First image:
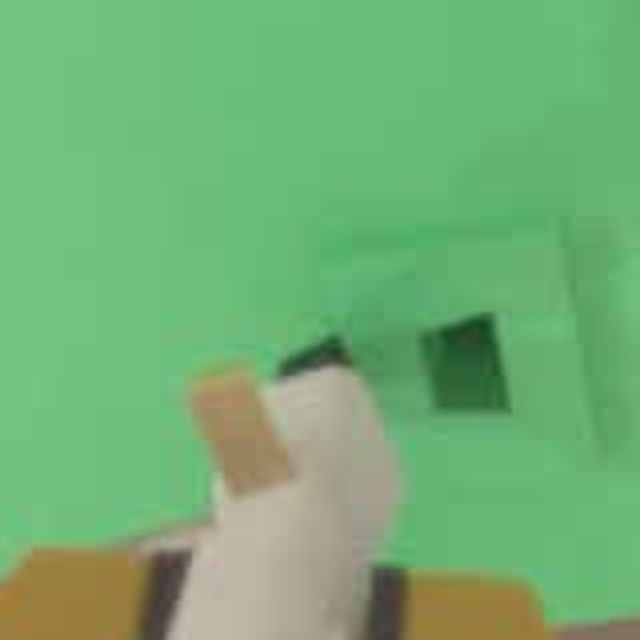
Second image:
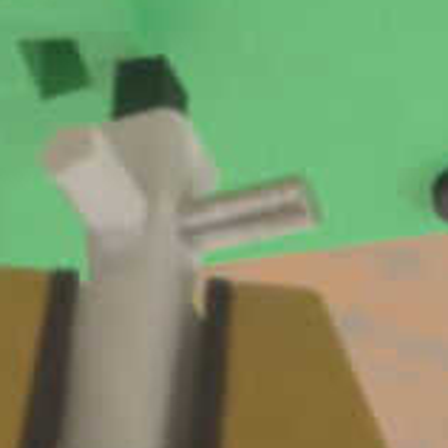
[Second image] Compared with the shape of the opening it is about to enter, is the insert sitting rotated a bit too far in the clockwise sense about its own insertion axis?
No

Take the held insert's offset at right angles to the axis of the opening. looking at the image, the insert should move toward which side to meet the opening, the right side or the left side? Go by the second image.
the left side

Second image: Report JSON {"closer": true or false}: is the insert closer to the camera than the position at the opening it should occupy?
{"closer": true}

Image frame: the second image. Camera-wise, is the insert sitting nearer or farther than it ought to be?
nearer
